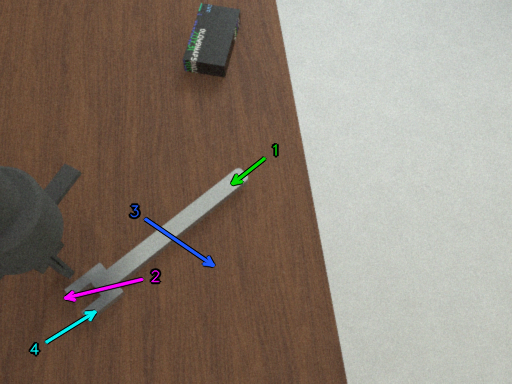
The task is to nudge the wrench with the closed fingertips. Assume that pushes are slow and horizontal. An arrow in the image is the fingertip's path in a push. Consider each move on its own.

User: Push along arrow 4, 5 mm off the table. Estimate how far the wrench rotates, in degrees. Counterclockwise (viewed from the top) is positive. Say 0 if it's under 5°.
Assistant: 0

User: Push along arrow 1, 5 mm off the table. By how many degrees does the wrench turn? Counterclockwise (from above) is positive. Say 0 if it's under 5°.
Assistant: 0
